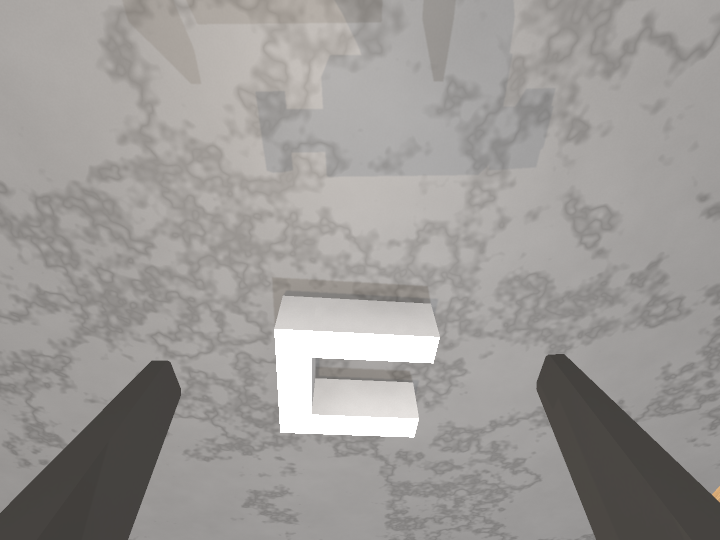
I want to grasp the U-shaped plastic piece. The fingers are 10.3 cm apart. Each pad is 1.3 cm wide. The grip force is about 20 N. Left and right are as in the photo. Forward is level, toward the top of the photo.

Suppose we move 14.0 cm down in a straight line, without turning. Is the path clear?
No.
